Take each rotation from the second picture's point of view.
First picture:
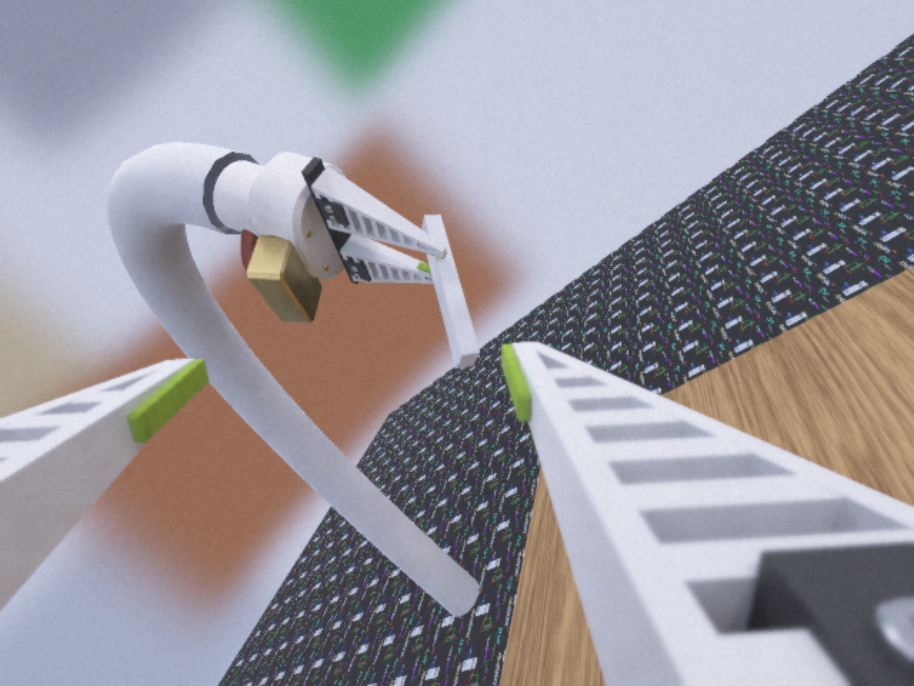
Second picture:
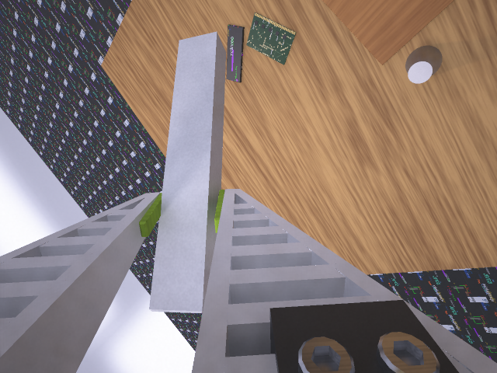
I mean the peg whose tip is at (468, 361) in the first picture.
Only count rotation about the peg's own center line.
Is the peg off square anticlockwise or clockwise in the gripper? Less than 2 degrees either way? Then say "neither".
anticlockwise
